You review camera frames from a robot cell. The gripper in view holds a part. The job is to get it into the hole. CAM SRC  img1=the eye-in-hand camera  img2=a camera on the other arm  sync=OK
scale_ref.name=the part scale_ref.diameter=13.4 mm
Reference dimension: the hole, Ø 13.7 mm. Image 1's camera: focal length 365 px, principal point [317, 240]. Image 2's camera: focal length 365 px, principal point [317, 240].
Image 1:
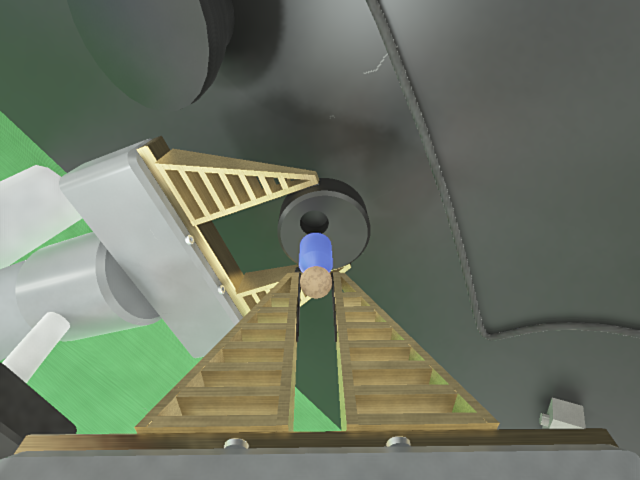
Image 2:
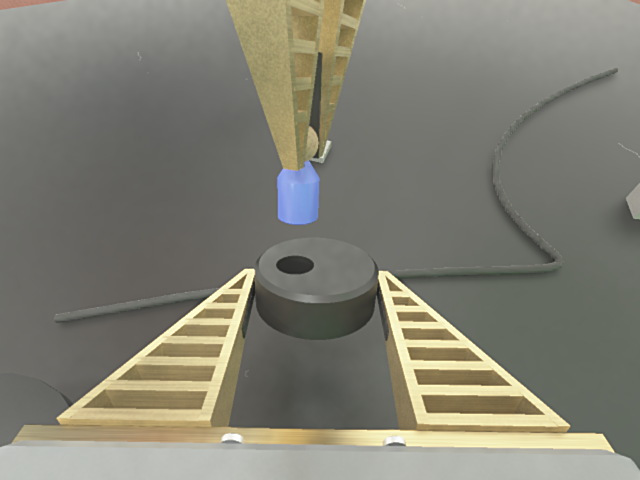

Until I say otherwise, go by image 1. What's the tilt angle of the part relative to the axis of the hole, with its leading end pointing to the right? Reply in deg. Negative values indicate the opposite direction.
0.0
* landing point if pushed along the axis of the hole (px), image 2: [297, 264]
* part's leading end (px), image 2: [298, 217]
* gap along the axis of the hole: 18.1 mm
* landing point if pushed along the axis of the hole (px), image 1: [315, 224]
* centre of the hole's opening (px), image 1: [314, 223]
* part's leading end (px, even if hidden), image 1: [315, 245]
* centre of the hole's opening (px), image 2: [295, 264]
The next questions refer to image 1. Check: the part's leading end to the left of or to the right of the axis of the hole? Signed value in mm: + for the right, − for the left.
0.6
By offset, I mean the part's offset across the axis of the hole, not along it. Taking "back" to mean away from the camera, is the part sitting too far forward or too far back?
too far back
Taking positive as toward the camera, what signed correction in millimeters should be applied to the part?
+0.7 mm
